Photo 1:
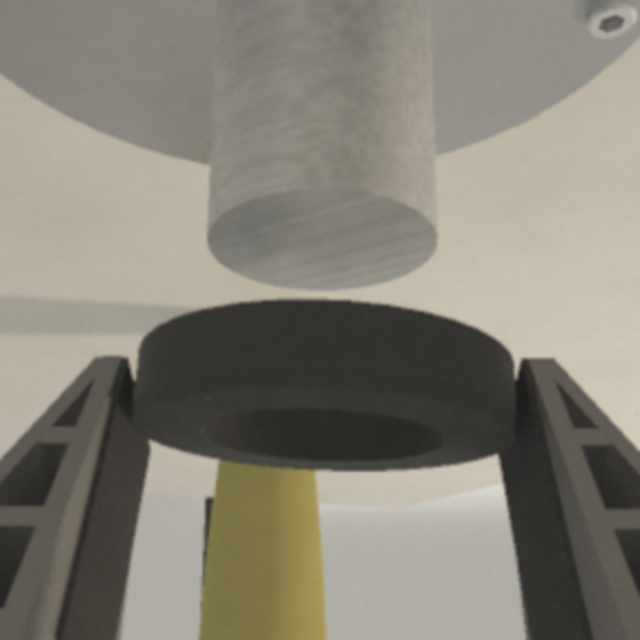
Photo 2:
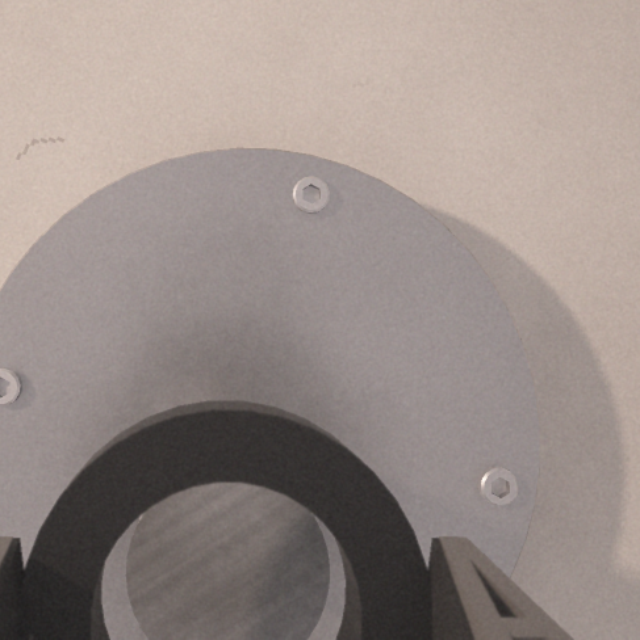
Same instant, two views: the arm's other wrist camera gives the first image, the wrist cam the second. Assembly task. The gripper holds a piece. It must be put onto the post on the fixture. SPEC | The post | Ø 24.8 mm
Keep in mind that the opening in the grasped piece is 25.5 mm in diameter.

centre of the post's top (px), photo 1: (322, 246)
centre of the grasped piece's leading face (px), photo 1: (325, 366)
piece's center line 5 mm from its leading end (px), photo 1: (323, 412)
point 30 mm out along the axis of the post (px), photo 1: (320, 526)
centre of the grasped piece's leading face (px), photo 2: (224, 589)
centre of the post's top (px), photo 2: (227, 571)
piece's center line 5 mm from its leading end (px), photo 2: (226, 608)
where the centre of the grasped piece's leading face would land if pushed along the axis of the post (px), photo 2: (224, 550)
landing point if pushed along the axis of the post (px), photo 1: (326, 256)
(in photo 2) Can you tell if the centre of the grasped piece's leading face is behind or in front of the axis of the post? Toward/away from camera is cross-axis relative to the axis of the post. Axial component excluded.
in front
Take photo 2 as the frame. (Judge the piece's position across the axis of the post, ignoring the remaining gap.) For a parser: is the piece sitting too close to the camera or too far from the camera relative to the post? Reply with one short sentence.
It is too close to the camera.
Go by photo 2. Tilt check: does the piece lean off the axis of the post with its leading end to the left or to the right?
left
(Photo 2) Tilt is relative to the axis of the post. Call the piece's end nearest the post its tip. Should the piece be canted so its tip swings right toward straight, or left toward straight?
Right
